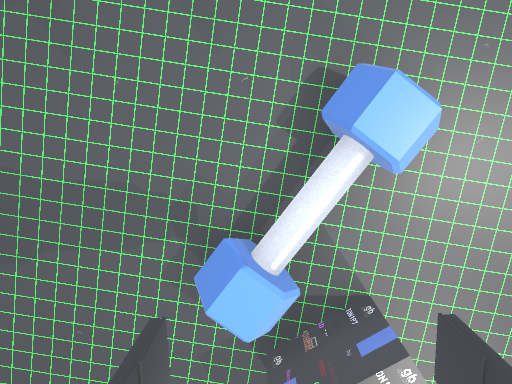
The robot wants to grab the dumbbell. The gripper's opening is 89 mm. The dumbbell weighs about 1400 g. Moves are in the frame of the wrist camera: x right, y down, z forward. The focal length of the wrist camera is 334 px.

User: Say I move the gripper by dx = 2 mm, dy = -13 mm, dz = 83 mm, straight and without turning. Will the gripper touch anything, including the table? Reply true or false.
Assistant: false

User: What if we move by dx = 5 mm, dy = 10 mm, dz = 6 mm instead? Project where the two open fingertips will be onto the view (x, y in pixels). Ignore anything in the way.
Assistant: (186, 367) and (439, 365)

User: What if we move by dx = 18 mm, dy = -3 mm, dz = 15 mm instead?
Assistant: (225, 322) and (462, 319)

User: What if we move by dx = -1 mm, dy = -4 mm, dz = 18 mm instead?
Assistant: (176, 318) and (406, 315)
